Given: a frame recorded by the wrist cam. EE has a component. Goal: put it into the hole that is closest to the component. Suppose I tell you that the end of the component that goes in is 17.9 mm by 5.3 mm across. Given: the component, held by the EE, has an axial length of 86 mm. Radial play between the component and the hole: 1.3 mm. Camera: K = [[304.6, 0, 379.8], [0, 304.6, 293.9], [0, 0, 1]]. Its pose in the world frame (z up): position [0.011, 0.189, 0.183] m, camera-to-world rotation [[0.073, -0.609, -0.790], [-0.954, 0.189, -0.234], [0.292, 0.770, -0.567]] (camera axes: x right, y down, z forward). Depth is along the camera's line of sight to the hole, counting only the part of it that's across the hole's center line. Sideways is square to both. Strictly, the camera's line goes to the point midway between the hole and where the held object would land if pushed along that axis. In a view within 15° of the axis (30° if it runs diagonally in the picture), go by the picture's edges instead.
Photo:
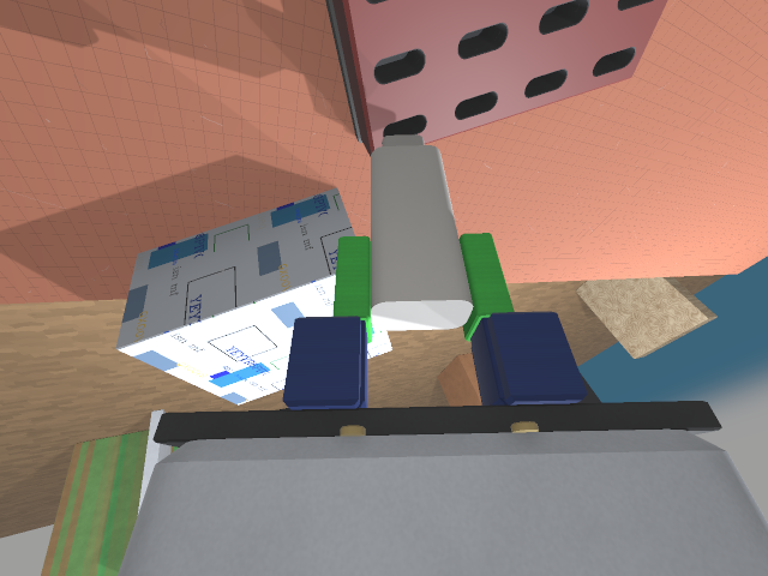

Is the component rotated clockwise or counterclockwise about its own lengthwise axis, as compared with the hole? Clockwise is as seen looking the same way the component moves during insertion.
Clockwise
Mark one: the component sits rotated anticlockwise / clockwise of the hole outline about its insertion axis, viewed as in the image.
clockwise
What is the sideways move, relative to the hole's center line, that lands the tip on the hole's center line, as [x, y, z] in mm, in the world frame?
[0.6, -4.4, 0.0]
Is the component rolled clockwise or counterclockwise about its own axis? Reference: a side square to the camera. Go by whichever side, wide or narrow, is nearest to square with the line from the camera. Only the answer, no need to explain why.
Clockwise
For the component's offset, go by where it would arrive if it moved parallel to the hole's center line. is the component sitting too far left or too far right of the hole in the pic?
too far left
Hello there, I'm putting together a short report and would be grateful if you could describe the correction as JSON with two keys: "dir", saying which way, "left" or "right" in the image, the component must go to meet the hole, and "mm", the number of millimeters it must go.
{"dir": "right", "mm": 3.7}
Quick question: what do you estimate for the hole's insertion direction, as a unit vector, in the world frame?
[0.00, 0.00, -1.00]
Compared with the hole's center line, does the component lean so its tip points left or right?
Right
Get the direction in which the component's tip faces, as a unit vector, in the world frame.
[0.08, -0.27, -0.96]
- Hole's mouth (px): (404, 128)
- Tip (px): (402, 140)
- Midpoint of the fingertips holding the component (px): (413, 252)
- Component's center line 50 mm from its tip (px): (411, 223)
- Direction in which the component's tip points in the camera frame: [-0.02, -0.84, 0.54]
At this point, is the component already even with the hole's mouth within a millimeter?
No
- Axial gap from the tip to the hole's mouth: 9.4 mm
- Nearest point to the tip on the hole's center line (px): (412, 138)
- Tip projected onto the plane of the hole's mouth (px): (395, 130)
